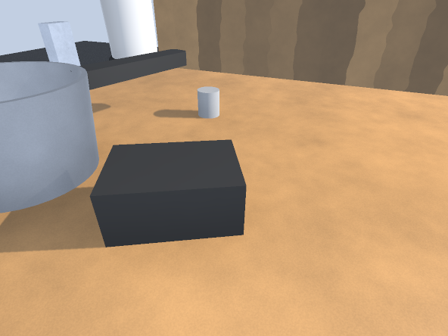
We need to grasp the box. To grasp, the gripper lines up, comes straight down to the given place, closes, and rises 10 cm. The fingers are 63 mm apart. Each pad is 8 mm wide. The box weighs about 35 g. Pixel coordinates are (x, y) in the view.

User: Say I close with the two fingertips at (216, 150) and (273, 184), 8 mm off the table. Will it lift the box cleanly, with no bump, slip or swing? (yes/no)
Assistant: no
